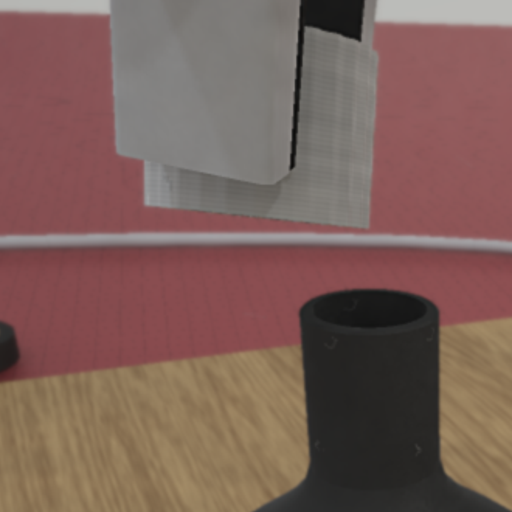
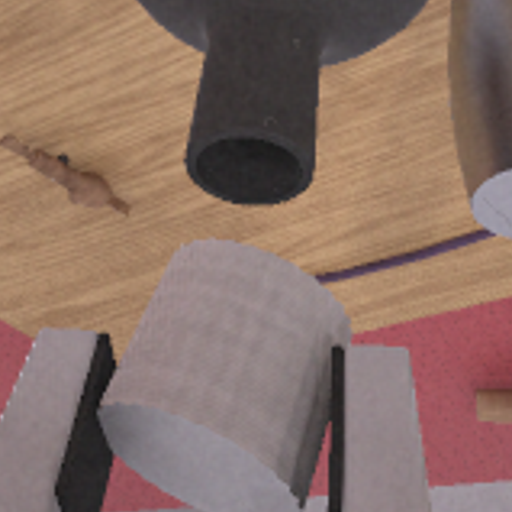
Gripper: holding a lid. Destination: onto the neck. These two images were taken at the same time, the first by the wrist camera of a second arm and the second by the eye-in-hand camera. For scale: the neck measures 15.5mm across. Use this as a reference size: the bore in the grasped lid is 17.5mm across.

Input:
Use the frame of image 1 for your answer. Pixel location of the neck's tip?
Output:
[370, 308]
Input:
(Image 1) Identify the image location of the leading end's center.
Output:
[259, 217]
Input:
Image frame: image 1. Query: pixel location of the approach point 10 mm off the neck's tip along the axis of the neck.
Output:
[366, 218]
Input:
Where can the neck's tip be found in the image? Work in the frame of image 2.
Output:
[248, 170]
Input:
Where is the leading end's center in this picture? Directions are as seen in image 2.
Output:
[259, 301]
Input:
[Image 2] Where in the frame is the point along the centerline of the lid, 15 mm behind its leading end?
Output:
[205, 440]
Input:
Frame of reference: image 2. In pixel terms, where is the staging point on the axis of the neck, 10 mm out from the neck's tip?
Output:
[238, 252]
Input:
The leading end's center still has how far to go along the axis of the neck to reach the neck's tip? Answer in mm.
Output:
10 mm
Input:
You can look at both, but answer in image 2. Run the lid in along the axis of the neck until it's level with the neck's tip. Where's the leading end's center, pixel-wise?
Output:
[266, 223]
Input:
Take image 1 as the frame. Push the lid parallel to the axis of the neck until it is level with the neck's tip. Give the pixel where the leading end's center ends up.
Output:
[267, 306]
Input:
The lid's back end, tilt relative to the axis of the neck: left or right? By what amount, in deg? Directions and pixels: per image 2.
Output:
Left, 15.6°
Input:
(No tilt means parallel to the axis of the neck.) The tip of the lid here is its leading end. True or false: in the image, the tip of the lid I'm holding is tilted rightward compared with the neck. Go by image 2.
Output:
True
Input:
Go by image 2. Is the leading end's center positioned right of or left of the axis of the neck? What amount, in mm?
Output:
Right, 3 mm
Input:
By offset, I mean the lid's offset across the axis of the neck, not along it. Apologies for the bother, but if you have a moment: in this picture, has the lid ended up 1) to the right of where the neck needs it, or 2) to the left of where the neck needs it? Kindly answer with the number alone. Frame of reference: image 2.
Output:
1
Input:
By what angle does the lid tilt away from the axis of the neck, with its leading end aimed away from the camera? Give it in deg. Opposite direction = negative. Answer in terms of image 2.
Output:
+0.2
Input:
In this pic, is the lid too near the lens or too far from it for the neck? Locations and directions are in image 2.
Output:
Too far
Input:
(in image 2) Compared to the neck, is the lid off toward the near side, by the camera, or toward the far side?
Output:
Toward the far side, 11 mm.
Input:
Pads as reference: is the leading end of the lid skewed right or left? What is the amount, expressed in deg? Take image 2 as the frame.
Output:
Right, 15.5°
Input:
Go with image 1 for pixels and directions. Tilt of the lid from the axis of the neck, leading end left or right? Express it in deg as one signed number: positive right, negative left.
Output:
-6.1
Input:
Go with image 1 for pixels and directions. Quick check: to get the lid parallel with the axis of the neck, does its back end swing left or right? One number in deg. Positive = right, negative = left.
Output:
-6.1
